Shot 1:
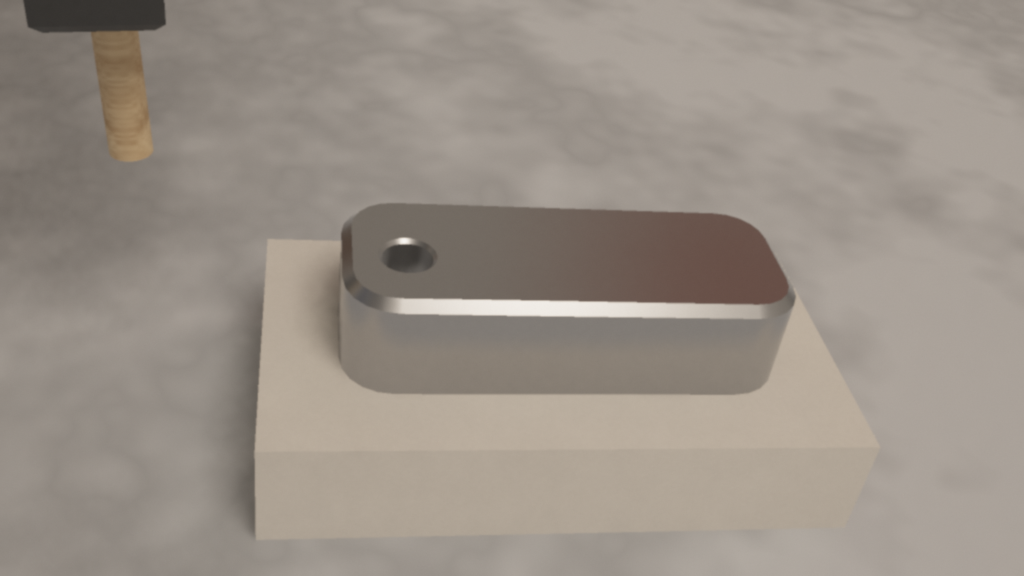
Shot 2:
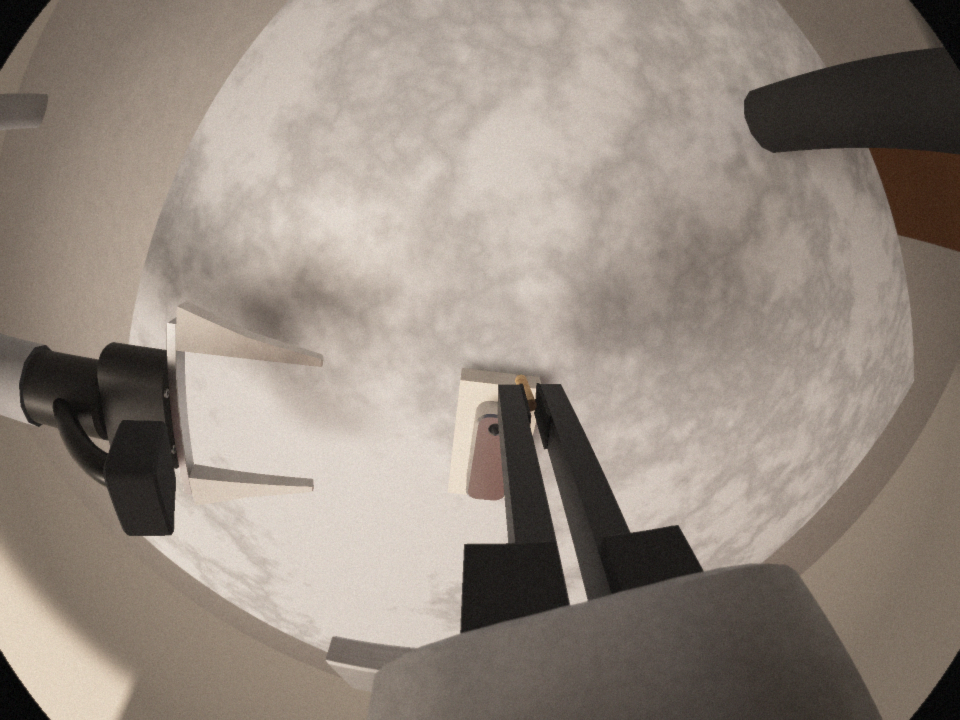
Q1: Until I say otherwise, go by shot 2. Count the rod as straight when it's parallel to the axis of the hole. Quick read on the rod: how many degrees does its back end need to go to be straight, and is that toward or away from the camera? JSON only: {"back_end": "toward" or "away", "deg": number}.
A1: {"back_end": "away", "deg": 2.4}
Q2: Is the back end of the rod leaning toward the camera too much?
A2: Yes
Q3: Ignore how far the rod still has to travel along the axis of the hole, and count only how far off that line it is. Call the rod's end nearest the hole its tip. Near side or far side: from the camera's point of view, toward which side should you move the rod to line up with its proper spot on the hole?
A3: Far side
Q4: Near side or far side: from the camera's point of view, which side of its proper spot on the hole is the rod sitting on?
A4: Near side
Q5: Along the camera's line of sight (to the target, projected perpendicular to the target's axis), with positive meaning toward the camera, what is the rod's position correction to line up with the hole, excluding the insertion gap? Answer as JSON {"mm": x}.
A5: {"mm": -35.4}
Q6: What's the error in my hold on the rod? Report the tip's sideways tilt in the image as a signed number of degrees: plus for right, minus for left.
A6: -2.3°
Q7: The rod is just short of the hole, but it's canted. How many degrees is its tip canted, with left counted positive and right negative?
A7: +2.3°
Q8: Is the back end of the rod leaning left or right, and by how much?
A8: Right, 2.3°
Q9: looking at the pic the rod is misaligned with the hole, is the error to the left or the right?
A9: to the right
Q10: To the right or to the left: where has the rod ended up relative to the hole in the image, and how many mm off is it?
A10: To the right, 17.1 mm
